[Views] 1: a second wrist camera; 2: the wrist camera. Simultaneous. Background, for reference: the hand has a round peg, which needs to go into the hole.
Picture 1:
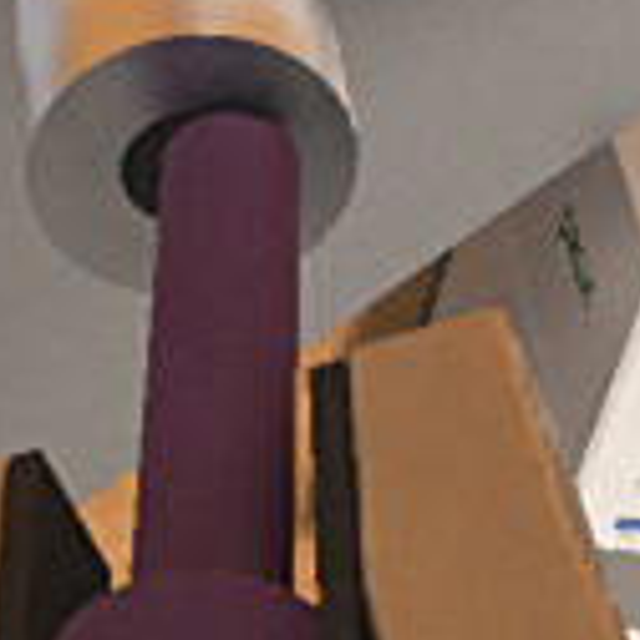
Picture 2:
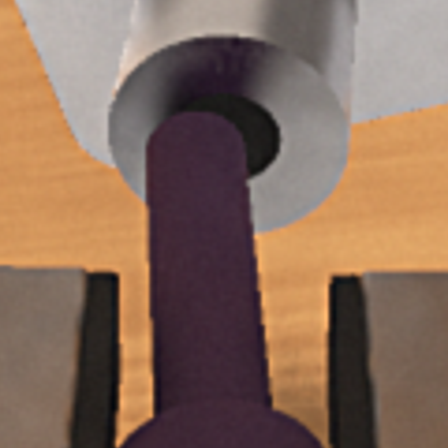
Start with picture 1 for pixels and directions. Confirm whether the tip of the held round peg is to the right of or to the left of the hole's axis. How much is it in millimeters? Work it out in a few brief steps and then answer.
Tip at (232, 166), hole at (192, 169)
Gap along the axis ≈ 1.6 mm
Pushed straight in, it lands at (229, 148)
Its miss has a component of 39.2 px right
Scale that way ≈ 16.95 px/mm
Offset = 39.2 / 16.95 = 2.3 mm
=> Right, 2.3 mm
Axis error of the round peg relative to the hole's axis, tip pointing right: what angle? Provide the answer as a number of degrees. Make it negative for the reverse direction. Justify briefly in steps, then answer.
Tip at (232, 166)
30 mm back along its center line: (212, 568)
If it were straight, that would be at (290, 545)
The difference has a component of 80.8 px left
At about 20.33 px/mm, that's 80.8 / 20.33 = 4.0 mm
Its rear end leans asin(4.0 / 30) = 8° that way, so its tip points right
=> 8
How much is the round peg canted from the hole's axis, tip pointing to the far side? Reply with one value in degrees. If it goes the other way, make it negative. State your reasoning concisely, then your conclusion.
If it were straight, the round peg would be seen about 39° from end-on
It's seen about 41° from end-on
Its rear end leans 41 - 39 = 2° to the far side, so its tip points to the near side
=> -2
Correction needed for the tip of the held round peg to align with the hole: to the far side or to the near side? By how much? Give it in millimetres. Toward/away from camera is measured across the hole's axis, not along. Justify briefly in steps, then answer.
Picture 1: tip at (232, 166), hole at (192, 169)
Picture 2: tip at (195, 152), hole at (227, 138)
Let g be the gap along the axis, d the offset away from picture 1's camera, and s the offset to the right in picture 1
s ≈ 2.3 mm
In picture 1 it looks 0.1 mm out along the axis: 0.63 g + 0.78 d - 0.01 s = 0.1
In picture 2 it looks 1.5 mm out along the axis: 0.58 g - 0.8 d - 0.13 s = 1.5
Solving: g = 1.6 mm, d = -1.1 mm
=> Far side, 1.1 mm
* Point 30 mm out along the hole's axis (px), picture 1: (243, 543)
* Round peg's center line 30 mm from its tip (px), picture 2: (213, 415)
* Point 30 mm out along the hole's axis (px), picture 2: (191, 394)
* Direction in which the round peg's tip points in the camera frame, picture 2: [-0.04, -0.45, 0.89]
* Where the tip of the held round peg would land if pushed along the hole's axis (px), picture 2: (196, 140)
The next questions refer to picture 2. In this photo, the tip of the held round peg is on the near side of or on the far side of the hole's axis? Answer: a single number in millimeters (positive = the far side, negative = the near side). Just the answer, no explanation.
0.8
